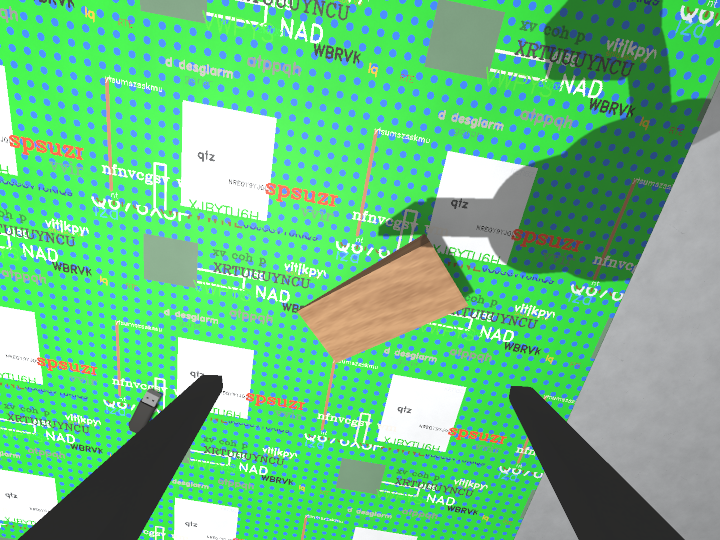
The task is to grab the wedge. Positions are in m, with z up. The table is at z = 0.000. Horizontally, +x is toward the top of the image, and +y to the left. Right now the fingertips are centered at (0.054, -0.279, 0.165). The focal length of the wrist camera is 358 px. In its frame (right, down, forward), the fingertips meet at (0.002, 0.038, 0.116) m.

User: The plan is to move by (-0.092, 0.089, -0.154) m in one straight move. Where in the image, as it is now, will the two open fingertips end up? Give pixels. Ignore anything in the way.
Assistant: (203, 360) and (315, 364)

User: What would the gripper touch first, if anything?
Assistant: Nothing

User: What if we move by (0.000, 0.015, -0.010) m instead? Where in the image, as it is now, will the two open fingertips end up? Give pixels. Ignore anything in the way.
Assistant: (191, 362) and (454, 372)

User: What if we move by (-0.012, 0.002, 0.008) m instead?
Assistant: (211, 428) and (508, 440)
